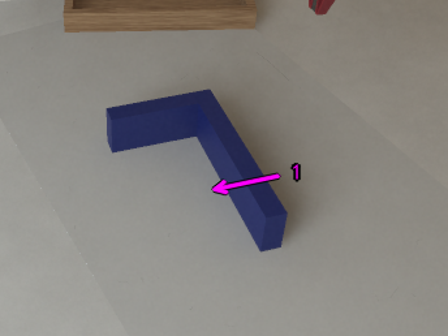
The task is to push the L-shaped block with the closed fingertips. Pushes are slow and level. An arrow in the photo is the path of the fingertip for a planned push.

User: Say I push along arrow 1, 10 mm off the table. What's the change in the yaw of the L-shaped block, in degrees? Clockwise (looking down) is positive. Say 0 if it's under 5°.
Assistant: 20
